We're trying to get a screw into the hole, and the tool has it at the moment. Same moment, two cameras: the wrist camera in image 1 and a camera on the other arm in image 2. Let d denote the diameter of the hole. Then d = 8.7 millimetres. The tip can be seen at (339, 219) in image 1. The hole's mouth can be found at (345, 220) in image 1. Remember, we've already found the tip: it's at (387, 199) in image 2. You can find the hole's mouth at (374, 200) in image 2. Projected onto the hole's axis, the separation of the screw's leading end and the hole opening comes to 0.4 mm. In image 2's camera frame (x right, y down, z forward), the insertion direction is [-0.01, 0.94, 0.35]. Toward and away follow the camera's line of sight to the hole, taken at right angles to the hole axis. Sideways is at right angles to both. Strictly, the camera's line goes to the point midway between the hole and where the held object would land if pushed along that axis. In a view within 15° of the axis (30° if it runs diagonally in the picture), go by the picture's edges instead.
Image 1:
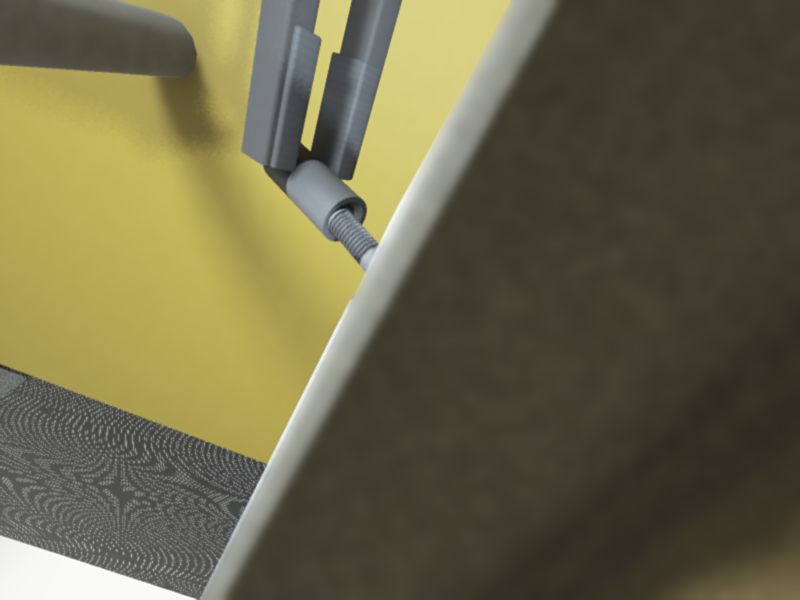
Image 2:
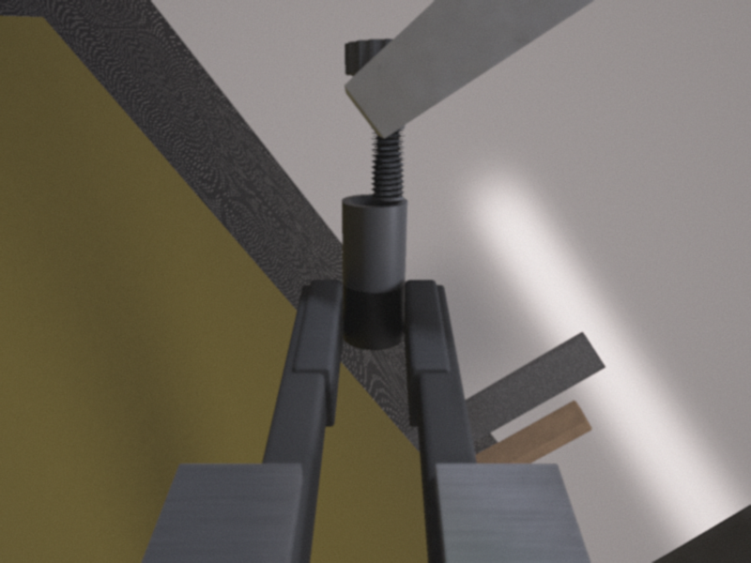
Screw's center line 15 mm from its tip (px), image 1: (369, 254)
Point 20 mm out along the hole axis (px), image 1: (388, 262)
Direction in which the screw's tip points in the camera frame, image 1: [-0.61, -0.72, 0.34]
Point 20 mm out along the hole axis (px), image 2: (375, 112)
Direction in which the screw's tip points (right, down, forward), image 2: [0.00, 0.96, 0.27]
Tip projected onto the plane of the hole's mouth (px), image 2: (387, 200)
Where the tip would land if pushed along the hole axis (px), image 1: (338, 218)

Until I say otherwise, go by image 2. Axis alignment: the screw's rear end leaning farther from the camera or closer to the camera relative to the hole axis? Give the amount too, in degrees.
Farther, 5 degrees

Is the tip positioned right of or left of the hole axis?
Right

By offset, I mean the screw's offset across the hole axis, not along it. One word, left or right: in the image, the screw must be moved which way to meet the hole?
left

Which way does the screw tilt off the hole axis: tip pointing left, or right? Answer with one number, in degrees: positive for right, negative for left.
1
